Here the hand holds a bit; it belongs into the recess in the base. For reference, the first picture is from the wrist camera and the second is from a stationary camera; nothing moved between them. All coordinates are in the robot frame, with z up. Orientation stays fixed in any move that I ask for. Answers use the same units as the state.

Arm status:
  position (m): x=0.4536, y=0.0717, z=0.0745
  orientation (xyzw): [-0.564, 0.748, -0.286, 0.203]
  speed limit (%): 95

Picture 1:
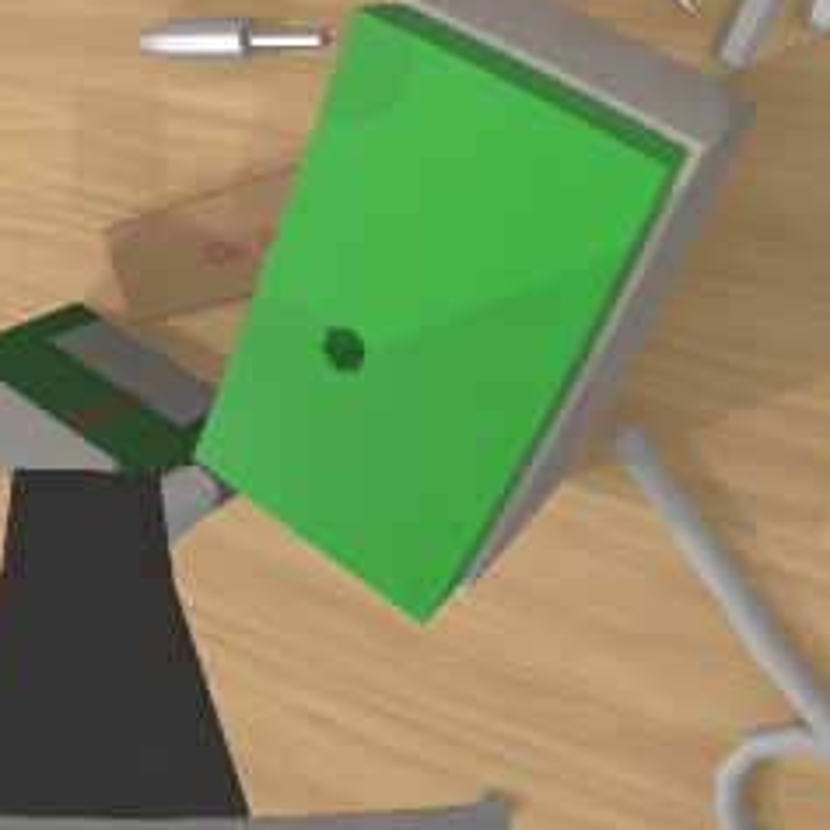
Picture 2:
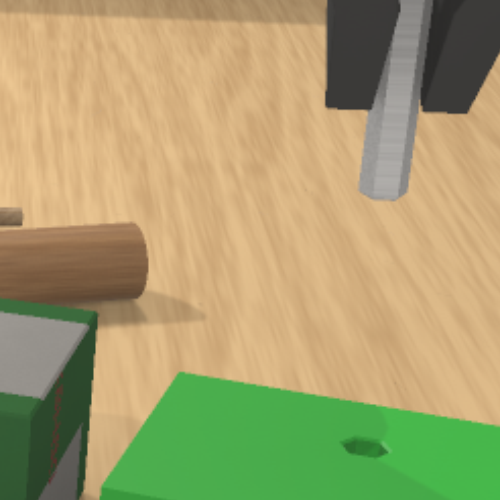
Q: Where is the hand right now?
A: x=0.4536, y=0.0717, z=0.0745
